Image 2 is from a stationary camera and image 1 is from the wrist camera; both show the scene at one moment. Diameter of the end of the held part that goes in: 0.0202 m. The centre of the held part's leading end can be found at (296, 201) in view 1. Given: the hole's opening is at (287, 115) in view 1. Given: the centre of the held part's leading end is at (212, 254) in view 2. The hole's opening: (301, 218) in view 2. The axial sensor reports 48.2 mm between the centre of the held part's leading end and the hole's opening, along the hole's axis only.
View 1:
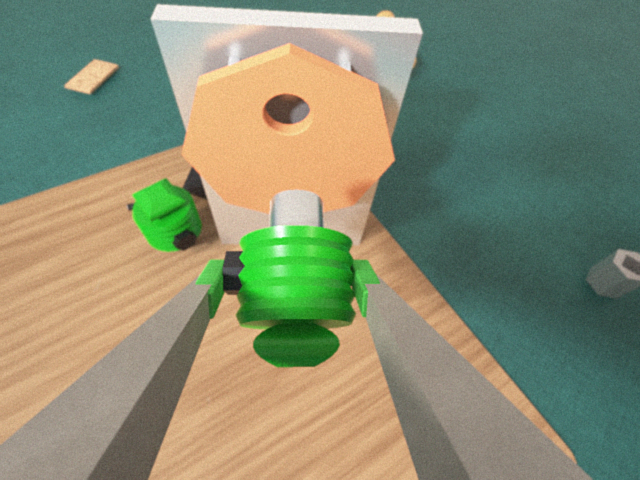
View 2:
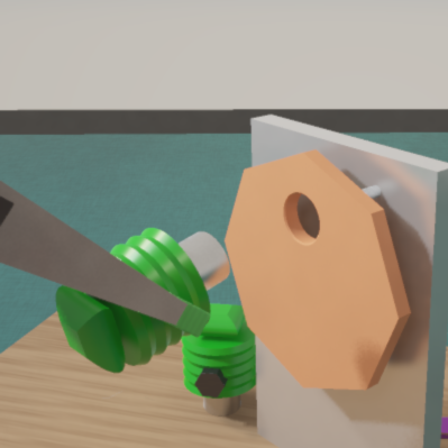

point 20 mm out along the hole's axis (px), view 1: (286, 147)
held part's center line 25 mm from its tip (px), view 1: (296, 264)

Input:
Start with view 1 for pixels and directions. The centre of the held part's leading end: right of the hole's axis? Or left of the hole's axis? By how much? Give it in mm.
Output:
4.4 mm right

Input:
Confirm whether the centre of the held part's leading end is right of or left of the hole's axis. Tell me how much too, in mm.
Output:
4.4 mm right
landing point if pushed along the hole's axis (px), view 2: (308, 223)
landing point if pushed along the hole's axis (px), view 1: (297, 117)

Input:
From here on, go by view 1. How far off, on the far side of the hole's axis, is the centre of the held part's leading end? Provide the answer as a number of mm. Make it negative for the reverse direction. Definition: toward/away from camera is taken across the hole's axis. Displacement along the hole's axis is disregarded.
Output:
0.9
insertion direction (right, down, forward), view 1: [-0.03, -0.84, 0.54]
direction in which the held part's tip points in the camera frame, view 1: [-0.02, -0.94, 0.33]
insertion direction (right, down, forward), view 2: [0.70, -0.22, 0.68]
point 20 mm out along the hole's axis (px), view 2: (263, 230)

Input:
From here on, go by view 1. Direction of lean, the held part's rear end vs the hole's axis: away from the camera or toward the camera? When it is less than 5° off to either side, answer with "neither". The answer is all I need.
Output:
away

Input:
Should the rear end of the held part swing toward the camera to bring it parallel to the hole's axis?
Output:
yes

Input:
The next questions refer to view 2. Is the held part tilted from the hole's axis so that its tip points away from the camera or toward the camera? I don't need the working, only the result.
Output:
toward

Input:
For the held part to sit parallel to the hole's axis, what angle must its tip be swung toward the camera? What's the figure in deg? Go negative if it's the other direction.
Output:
-5.9

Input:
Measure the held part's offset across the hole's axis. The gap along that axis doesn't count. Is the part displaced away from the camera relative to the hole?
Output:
No

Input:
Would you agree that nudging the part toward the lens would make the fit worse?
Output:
Yes
